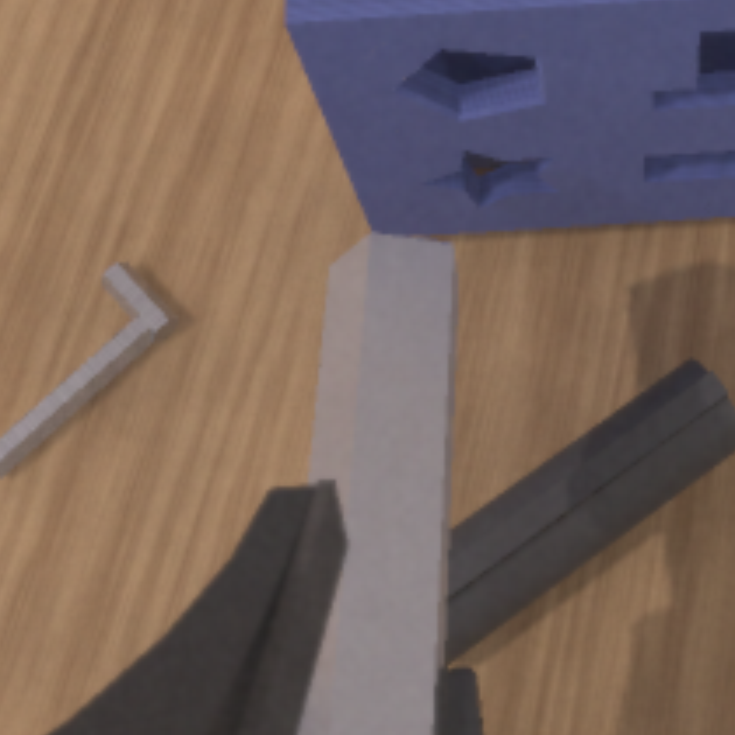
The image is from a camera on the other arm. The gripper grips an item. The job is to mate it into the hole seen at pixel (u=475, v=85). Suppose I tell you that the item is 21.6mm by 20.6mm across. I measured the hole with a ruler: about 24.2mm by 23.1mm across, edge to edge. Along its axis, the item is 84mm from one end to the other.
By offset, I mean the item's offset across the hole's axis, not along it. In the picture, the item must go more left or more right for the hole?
More right
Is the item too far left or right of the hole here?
left
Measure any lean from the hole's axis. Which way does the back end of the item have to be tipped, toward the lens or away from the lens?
Away from the lens
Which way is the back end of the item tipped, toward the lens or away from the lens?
Toward the lens
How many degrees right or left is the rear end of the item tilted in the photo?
2.6° left.
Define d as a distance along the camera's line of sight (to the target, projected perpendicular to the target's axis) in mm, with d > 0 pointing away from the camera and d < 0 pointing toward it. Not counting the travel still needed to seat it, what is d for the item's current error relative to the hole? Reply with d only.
11.1
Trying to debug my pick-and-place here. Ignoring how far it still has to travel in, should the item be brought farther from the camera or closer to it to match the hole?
Closer
